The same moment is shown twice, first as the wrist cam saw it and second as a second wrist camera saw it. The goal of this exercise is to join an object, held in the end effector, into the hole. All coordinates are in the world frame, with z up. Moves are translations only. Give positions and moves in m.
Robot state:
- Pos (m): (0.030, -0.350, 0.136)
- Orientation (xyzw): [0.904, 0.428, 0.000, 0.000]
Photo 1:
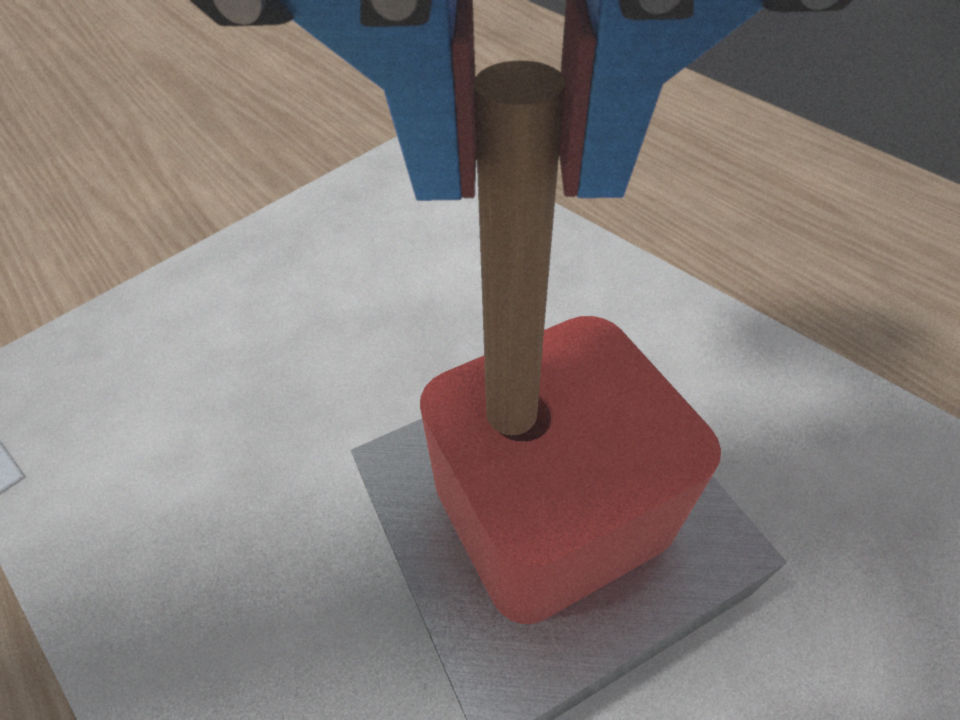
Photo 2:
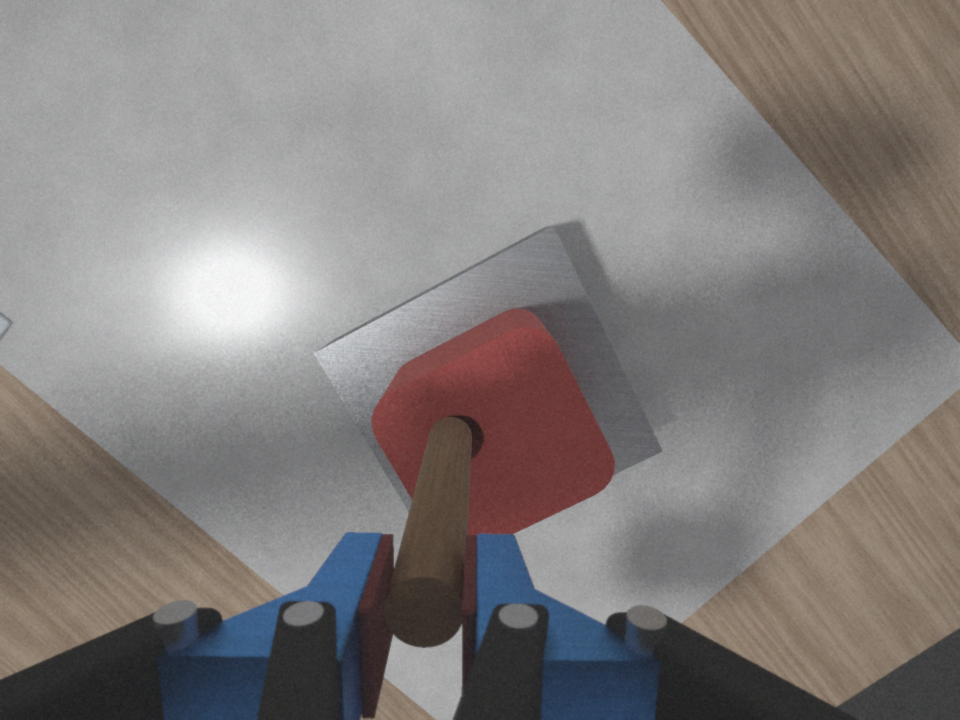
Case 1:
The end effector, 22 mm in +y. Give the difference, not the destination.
(0.000, 0.022, 0.000)
